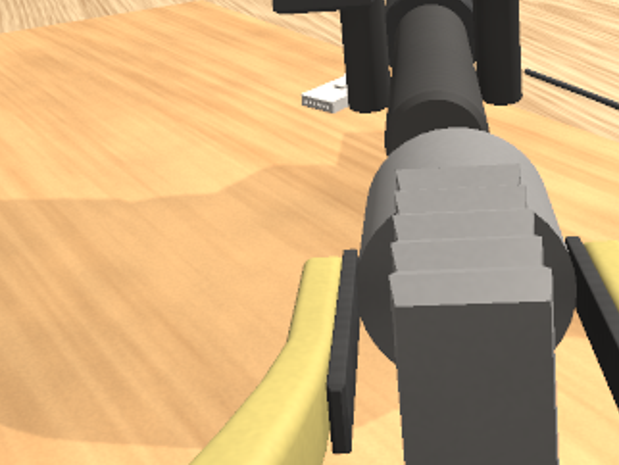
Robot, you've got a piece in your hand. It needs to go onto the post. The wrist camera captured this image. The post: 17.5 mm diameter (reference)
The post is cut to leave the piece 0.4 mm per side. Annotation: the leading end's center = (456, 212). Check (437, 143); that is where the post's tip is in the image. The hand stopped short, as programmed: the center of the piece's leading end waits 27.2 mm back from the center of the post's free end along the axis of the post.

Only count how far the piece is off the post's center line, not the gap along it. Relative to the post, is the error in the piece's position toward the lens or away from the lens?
Toward the lens

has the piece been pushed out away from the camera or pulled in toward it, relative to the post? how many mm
pulled in toward the camera, 1 mm

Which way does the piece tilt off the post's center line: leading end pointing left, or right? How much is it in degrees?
0°
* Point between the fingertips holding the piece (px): (461, 268)
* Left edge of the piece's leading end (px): (366, 218)
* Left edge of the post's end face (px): (391, 146)
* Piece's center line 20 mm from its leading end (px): (465, 297)
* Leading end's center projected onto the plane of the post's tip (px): (449, 137)
